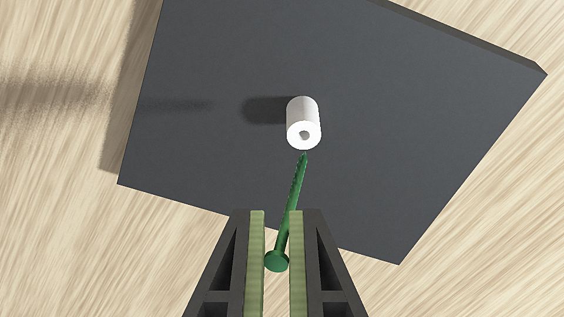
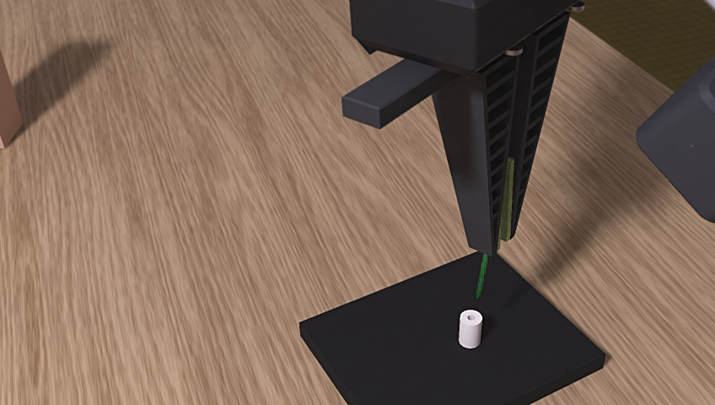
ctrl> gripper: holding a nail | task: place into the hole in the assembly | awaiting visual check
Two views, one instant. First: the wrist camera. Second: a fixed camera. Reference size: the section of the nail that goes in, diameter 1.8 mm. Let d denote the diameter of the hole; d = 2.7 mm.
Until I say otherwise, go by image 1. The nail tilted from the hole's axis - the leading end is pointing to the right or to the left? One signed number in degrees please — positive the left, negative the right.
-11

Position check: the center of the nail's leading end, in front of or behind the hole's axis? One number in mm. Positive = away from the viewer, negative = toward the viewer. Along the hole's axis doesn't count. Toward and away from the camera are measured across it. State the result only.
-1.9

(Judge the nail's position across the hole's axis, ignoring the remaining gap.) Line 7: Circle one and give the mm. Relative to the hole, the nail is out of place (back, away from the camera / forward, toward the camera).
Forward, toward the camera, 1.9 mm
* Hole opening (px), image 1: (303, 135)
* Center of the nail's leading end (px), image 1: (305, 152)
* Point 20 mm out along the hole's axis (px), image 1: (307, 191)
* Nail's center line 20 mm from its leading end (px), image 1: (288, 216)
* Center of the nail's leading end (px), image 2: (477, 300)
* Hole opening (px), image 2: (471, 317)
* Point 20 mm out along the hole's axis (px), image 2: (474, 275)
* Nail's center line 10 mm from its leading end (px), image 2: (481, 276)
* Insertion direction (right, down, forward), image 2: [0.03, 0.80, 0.60]
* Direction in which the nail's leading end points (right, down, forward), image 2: [-0.09, 0.88, 0.47]
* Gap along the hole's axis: 9.4 mm
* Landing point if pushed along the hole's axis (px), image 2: (475, 319)
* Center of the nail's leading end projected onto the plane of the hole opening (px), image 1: (303, 128)

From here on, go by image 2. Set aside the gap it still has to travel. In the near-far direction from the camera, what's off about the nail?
It's too near the camera.

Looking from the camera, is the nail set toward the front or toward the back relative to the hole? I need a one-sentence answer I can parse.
It is set toward the front.

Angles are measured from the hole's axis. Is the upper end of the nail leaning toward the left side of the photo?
No
